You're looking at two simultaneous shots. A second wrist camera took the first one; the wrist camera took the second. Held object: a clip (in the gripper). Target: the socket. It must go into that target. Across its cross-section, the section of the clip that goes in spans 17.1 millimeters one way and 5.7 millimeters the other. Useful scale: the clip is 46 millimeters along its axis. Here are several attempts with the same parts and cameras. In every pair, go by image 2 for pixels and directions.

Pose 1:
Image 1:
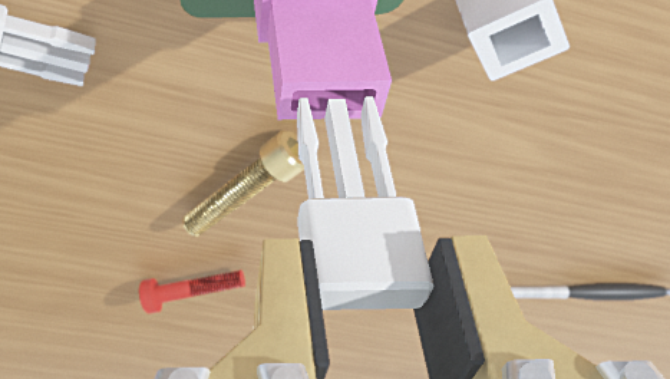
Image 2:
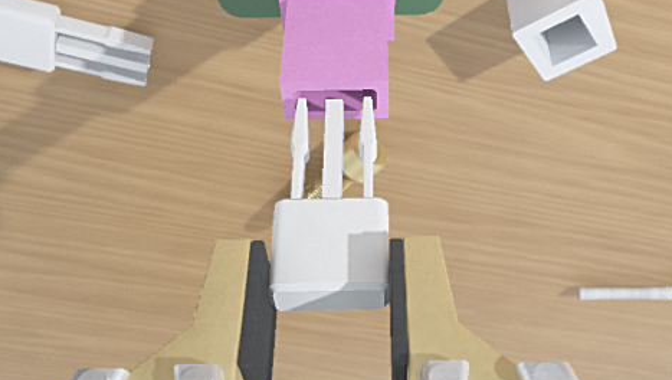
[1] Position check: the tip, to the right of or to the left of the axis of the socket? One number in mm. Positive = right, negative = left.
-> 0

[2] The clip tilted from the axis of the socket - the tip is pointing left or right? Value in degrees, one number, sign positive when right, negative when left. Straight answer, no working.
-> 0.0

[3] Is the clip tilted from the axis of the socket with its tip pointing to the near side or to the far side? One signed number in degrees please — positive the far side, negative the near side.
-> 0.0

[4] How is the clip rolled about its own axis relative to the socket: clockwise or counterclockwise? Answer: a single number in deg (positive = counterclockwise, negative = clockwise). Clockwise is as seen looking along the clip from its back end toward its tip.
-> 0.0

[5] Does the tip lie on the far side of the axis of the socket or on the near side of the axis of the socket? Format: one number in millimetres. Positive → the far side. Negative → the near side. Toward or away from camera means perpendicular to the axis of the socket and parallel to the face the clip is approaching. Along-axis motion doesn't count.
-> 0

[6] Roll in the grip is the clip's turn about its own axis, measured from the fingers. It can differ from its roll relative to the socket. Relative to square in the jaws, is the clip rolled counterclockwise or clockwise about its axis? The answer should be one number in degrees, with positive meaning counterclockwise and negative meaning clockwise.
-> 0.0

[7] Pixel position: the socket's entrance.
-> [335, 100]

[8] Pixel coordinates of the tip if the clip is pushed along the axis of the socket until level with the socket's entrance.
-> [335, 100]

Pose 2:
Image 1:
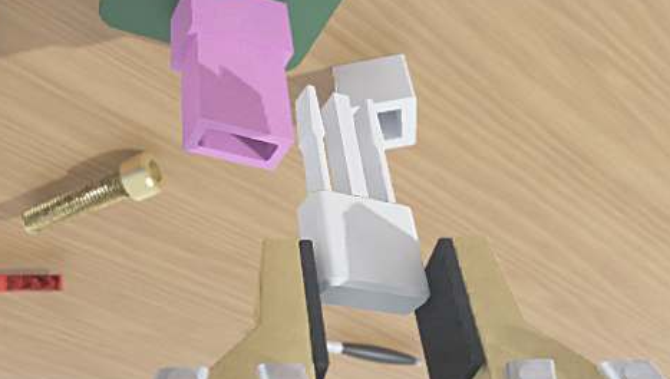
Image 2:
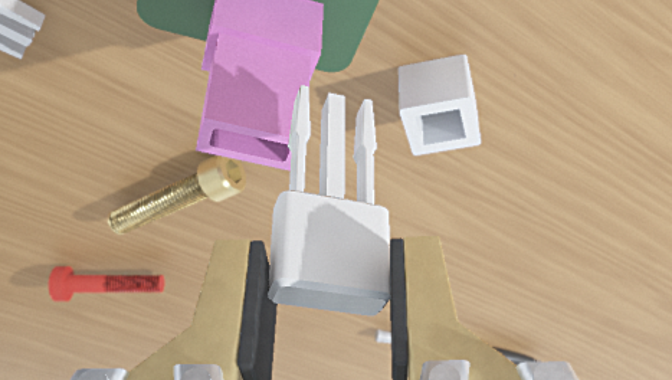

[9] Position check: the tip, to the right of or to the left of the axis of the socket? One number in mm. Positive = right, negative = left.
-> 17

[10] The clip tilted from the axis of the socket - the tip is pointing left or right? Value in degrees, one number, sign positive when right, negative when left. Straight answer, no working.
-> -0.8

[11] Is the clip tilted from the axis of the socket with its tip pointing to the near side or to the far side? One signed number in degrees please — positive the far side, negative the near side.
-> -2.4

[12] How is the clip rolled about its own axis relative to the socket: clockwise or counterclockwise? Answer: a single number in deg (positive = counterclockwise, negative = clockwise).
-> 1.4

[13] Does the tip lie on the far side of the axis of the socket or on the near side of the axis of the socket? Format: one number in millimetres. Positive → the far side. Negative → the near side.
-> -17

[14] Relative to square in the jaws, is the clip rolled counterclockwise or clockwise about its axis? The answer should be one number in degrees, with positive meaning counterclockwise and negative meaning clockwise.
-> -19.5

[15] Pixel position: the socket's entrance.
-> [250, 145]

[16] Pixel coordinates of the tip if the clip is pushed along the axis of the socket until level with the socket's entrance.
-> [333, 100]

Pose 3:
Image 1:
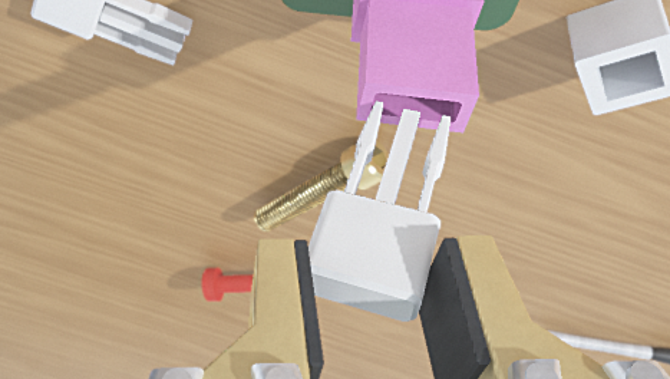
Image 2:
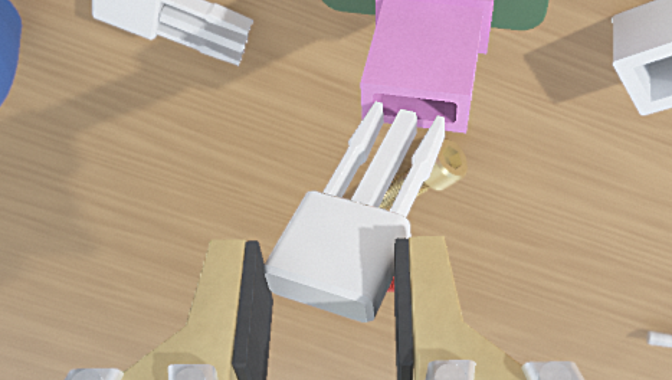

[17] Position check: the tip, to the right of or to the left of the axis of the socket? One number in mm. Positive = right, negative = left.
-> 0

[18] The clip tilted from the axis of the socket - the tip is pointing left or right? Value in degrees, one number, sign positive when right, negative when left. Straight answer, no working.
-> 11.9

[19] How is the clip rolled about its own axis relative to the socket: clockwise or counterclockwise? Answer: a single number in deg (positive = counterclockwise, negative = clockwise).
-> 3.8

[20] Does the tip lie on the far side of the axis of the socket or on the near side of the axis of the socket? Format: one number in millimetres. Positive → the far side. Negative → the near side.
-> 2

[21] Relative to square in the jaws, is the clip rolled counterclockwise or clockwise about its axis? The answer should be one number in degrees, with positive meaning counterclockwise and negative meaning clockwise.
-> 3.4

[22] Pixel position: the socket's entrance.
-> [414, 108]

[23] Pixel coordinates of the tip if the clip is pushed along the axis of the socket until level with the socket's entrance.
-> [410, 113]

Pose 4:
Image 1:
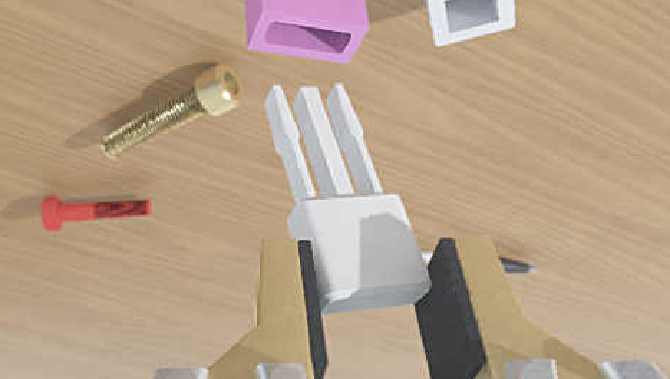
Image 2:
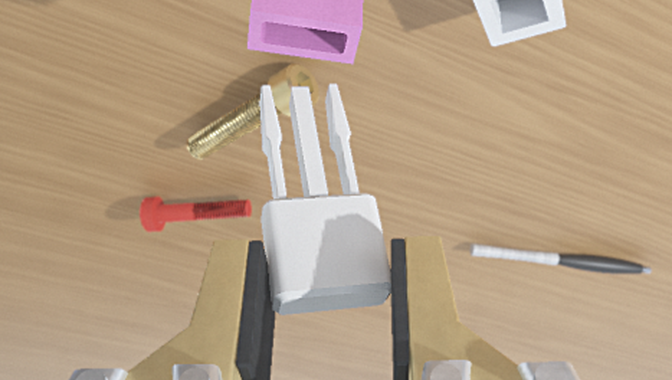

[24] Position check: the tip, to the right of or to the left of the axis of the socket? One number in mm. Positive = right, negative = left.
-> 0

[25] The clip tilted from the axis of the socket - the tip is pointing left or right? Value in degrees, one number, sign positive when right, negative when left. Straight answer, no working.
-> -11.4

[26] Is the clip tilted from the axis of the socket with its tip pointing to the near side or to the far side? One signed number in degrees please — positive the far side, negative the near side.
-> -0.5

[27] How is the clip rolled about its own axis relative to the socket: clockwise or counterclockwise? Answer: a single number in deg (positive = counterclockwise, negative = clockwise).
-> 0.3

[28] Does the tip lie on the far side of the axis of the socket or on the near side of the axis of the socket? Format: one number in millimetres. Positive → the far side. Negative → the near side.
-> 5

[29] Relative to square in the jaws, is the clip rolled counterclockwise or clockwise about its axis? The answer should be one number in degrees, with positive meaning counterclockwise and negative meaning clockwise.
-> -12.1

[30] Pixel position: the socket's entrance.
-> [303, 38]

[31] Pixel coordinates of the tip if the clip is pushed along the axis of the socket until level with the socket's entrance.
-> [301, 55]

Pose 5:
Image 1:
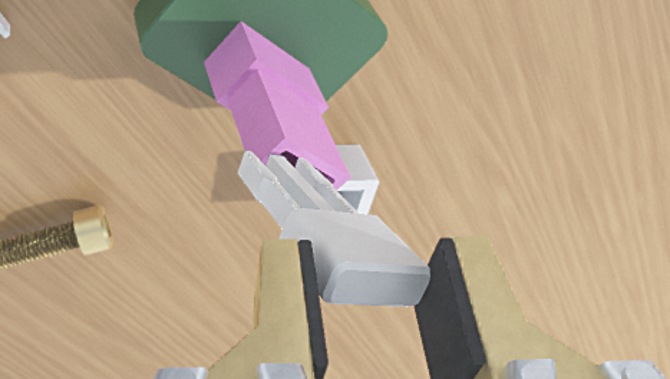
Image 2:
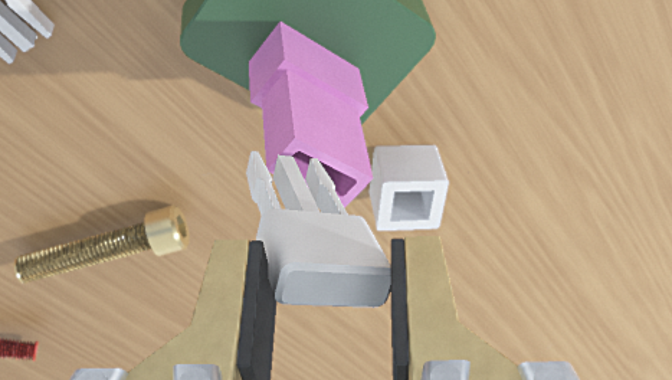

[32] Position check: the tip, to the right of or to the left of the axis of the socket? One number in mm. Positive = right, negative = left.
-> -8

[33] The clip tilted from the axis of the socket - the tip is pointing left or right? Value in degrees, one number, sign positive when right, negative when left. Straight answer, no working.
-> -9.7

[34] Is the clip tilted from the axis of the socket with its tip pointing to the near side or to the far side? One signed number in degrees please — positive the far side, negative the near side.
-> 11.4

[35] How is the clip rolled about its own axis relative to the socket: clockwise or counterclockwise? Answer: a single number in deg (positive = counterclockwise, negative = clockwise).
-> 20.2

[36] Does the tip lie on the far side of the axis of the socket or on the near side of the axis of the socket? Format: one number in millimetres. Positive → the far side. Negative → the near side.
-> -6

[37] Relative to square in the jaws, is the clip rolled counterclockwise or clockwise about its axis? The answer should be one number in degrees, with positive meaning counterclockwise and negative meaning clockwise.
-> -17.3

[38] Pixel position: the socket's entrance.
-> [320, 174]

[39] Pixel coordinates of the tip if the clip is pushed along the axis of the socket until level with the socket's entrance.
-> [281, 157]

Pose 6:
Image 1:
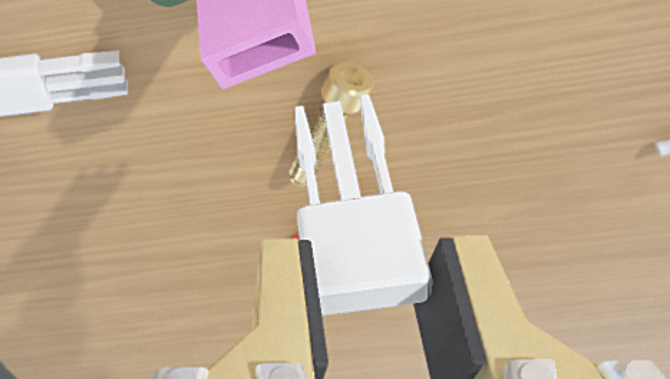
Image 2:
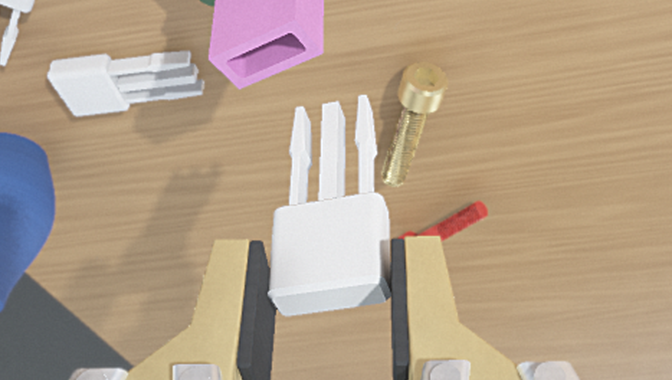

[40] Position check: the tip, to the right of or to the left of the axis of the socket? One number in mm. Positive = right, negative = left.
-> 15

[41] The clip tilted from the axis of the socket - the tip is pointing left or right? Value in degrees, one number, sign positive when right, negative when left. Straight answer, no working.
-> 1.7

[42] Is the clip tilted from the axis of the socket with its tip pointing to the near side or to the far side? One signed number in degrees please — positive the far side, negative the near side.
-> 4.2

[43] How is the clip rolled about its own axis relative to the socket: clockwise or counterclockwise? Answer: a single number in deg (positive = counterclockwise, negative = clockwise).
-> -14.8

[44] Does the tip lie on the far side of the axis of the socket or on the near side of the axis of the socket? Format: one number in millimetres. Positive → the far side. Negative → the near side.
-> 2

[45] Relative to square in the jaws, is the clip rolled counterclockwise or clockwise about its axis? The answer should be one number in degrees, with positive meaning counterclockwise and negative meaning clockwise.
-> 12.6

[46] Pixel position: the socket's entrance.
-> [265, 56]

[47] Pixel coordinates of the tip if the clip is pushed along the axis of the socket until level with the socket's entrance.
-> [333, 64]
